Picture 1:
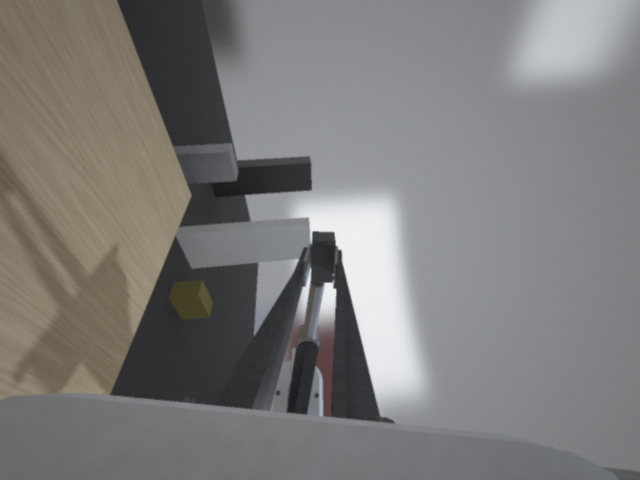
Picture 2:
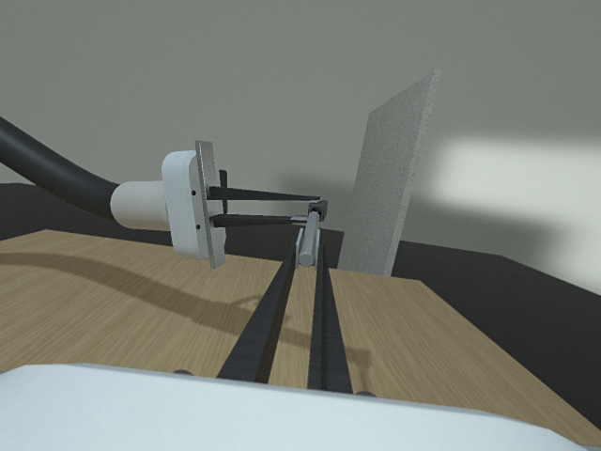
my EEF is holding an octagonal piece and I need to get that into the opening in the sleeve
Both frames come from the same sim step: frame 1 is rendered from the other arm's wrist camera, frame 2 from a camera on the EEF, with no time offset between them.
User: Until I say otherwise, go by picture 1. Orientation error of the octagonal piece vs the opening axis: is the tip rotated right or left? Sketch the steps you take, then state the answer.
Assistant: Tip at (317, 282)
50 mm back along its center line: (309, 332)
If it were straight, that would be at (315, 338)
The difference has a component of 6.2 px left
At about 1.38 px/mm, that's 6.2 / 1.38 = 4.5 mm
Its rear end leans asin(4.5 / 50) = 5° that way, so its tip points right
=> right

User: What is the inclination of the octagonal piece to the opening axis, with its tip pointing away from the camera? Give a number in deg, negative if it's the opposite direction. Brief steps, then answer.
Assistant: Tip at (317, 282)
50 mm back along its center line: (309, 332)
If it were straight, that would be at (315, 338)
The difference has a component of 5.3 px away from the camera
At about 1.07 px/mm, that's 5.3 / 1.07 = 5.0 mm
Its rear end leans asin(5.0 / 50) = 6° that way, so its tip points toward the camera
=> -6

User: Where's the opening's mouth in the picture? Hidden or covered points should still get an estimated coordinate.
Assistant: (321, 276)

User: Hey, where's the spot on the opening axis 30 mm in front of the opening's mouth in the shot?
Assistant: (319, 312)

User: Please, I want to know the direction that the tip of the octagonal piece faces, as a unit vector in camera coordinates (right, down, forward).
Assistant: [0.13, -0.82, -0.55]

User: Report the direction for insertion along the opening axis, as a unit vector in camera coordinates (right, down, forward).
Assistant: [0.04, -0.88, -0.47]

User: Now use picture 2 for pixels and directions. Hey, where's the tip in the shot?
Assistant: (313, 216)

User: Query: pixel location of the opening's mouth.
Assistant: (315, 212)

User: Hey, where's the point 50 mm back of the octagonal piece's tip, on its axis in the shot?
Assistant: (309, 239)

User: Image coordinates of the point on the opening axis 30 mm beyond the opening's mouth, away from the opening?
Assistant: (310, 220)

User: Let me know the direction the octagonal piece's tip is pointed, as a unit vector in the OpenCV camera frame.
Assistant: [0.10, -0.33, 0.94]

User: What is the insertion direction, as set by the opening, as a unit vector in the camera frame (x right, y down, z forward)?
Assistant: [0.20, -0.24, 0.95]

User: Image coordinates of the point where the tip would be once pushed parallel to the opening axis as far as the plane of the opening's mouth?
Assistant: (314, 215)

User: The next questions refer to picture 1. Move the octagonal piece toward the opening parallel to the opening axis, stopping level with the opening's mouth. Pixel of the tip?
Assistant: (317, 277)

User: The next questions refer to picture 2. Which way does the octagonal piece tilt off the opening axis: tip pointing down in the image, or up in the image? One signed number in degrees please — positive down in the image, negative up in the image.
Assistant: -5

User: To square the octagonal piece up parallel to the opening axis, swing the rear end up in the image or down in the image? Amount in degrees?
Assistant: up, 5°
